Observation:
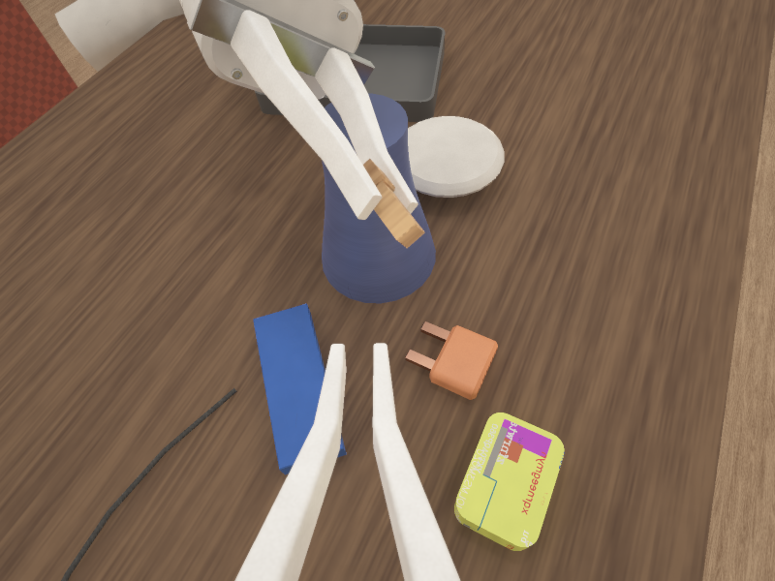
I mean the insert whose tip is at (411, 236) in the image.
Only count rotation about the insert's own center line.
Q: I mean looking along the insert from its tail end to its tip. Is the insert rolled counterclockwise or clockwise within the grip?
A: Counterclockwise
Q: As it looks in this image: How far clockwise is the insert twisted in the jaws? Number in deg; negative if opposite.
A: 23
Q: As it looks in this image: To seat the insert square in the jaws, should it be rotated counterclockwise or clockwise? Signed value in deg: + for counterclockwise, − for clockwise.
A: 23
